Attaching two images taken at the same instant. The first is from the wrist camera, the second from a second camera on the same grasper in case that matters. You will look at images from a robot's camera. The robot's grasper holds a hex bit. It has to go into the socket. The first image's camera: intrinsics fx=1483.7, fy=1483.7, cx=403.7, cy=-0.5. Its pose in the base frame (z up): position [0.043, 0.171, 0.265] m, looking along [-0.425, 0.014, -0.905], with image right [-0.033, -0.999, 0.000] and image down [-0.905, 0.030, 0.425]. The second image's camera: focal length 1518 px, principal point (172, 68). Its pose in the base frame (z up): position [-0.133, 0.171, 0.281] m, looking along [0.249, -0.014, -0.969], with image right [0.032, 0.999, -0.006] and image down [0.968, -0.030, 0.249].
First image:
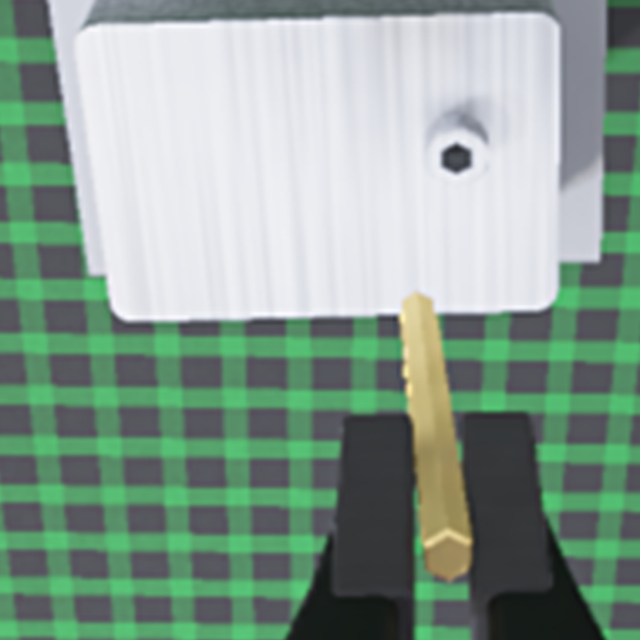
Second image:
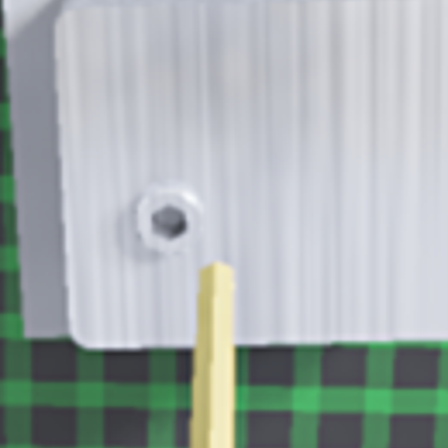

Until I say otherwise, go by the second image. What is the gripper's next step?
Tilt the hex bit's rear end 2 deg right and 16 deg towards the camera, pivoting on its tip. Move the hex bit 5.6 mm left and 3.8 mm away from the camera. Then push it straight in.
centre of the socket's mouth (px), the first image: (456, 158)
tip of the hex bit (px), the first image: (417, 307)
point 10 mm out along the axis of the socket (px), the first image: (459, 198)
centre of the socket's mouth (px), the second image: (169, 222)
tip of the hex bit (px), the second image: (215, 275)
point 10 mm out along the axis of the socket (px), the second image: (168, 250)
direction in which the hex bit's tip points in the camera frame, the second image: [0.04, -0.51, 0.86]
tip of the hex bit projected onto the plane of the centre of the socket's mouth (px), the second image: (211, 195)
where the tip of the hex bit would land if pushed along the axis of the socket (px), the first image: (415, 183)
